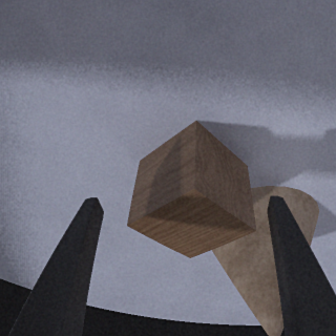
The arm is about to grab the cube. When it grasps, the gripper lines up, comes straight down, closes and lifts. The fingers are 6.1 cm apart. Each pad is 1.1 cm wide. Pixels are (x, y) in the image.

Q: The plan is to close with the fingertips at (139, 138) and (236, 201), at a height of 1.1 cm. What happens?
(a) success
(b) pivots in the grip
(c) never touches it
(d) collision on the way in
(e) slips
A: a
